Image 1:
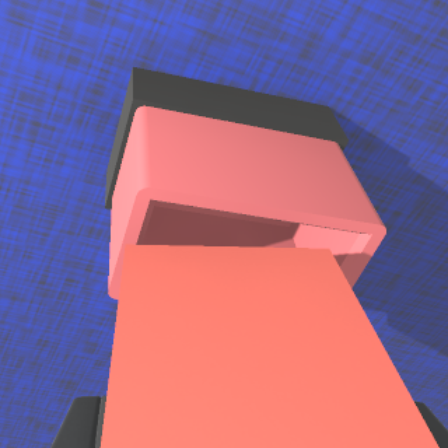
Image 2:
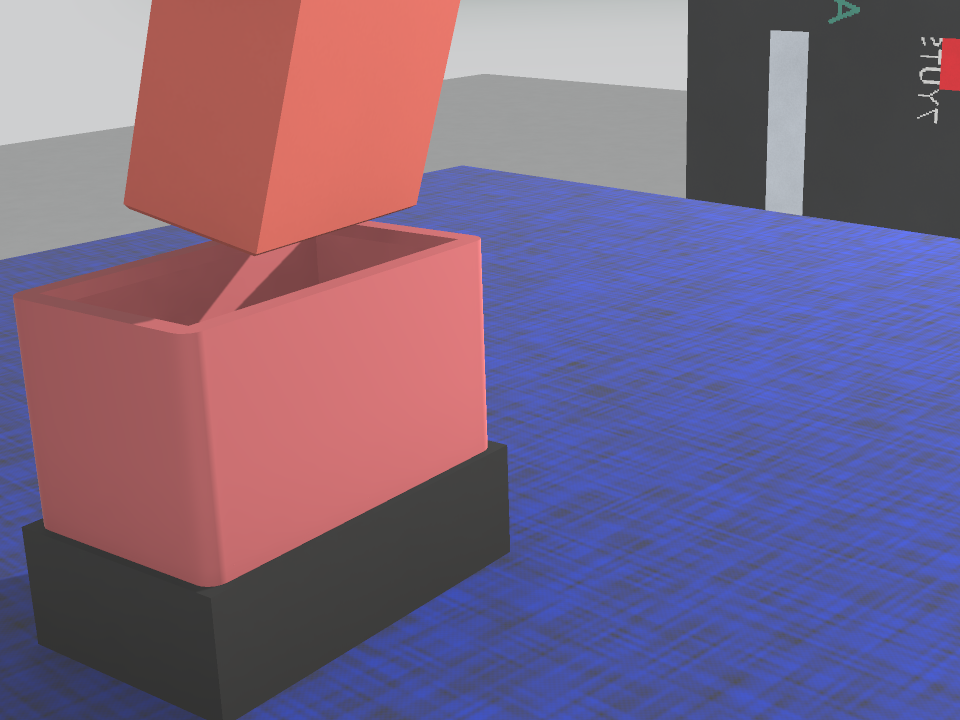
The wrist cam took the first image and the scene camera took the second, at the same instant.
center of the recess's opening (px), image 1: (244, 263)
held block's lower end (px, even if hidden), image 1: (224, 286)
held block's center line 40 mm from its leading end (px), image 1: (247, 410)
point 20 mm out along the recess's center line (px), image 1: (258, 324)
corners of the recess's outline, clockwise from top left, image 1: (155, 206), (362, 238), (318, 311), (129, 287)
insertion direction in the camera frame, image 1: [-0.06, -0.53, 0.85]
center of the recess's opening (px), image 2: (260, 264)
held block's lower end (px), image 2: (280, 208)
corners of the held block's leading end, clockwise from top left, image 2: (129, 208), (301, 169), (410, 207), (254, 256)
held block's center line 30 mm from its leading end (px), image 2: (312, 32)
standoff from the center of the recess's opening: 8.2 mm
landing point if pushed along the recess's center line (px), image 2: (284, 255)
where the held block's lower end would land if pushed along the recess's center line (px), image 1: (220, 262)
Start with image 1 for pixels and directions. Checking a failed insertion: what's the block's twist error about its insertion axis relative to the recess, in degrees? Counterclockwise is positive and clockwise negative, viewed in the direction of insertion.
12°
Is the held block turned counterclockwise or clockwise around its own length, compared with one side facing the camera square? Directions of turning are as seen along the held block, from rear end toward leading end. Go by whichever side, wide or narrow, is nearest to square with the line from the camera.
clockwise
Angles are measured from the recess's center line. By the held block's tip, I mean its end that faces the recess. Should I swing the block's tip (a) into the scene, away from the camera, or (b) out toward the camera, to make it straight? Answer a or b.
b
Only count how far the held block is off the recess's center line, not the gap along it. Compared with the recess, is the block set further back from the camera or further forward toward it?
Further forward
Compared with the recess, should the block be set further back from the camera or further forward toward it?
Further back
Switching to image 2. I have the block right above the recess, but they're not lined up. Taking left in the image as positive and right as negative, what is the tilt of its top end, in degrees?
-14°
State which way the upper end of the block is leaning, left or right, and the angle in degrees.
Right, 14 degrees
